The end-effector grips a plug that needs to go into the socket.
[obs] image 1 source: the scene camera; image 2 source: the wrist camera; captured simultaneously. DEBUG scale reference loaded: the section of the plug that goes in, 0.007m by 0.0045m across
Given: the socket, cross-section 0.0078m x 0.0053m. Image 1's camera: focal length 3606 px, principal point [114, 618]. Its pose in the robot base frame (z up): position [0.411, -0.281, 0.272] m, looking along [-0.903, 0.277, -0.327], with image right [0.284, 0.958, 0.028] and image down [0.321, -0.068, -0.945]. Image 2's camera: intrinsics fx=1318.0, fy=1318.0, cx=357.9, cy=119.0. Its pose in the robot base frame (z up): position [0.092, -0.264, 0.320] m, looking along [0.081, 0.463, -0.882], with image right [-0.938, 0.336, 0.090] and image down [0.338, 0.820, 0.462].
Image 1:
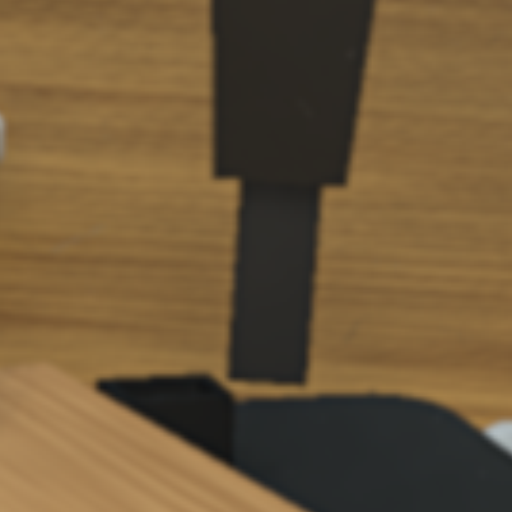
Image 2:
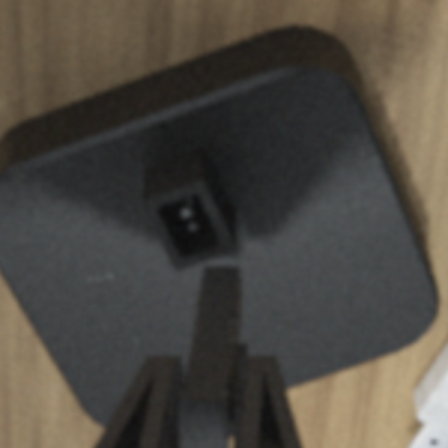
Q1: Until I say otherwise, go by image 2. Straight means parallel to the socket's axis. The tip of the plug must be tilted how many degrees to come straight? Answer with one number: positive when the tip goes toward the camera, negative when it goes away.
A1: -1.9°
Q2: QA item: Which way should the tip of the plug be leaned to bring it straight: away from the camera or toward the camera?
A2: The tip should be leaned 1.9° away from the camera.
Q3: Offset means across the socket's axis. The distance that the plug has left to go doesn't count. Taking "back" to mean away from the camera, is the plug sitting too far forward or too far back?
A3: too far back
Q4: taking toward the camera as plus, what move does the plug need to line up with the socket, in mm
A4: +8.4 mm
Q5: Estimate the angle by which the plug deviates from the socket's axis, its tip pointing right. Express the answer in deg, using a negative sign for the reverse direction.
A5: 4.3
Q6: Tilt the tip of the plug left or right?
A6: Left
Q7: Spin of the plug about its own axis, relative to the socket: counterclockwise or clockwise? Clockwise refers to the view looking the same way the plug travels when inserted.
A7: clockwise
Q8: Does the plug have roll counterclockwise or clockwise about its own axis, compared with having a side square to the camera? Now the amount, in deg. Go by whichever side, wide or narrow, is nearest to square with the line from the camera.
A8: counterclockwise, 8.4°
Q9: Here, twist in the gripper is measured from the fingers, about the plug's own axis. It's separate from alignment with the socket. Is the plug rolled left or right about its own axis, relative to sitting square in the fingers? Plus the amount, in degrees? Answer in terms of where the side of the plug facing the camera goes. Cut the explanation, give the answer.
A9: 0.0°
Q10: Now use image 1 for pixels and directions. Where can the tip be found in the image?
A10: [267, 376]
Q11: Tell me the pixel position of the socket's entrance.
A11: [165, 387]
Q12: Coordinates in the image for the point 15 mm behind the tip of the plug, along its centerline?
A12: [279, 210]
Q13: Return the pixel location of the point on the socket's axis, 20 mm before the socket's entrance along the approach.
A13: [173, 156]
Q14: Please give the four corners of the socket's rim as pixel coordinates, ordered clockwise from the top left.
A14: [113, 381], [199, 376], [218, 393], [130, 397]
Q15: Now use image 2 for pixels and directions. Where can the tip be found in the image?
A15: [222, 288]
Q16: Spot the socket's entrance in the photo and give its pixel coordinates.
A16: [189, 226]
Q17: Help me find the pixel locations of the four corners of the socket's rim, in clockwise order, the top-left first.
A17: [154, 208], [197, 192], [223, 245], [181, 260]
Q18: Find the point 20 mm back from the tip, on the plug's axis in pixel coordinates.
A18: [208, 402]
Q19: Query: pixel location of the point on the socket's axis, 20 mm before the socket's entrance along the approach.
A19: [184, 331]
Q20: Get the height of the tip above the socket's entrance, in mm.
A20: 0.3 mm
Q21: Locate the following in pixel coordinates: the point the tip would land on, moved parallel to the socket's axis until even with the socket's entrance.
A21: [222, 287]
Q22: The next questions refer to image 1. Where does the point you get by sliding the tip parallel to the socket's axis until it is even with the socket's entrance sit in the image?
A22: [266, 380]
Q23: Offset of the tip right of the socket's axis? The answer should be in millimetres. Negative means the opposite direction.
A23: 8.7
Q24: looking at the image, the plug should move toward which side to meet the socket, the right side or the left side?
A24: the left side
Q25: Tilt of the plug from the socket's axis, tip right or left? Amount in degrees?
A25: left, 1.5°
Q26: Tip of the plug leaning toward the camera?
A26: No
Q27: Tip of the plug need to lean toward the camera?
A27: Yes
